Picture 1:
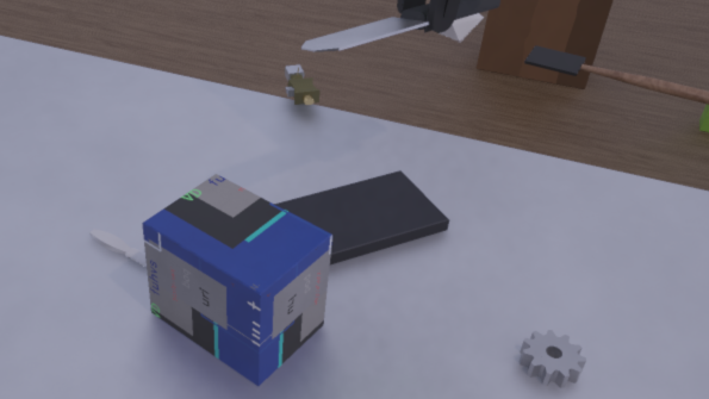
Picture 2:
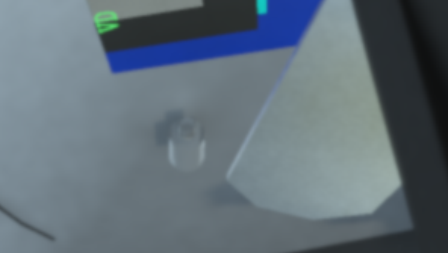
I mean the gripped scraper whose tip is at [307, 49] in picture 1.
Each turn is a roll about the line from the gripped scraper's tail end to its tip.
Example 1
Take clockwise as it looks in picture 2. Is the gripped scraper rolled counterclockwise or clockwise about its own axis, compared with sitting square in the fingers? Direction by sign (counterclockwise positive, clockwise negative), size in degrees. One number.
-16

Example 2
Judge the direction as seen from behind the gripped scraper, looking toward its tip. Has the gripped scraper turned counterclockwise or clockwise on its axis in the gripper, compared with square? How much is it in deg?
16 deg clockwise

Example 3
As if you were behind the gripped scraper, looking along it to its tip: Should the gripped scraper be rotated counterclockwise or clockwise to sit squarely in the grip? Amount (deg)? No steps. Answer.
16 deg counterclockwise
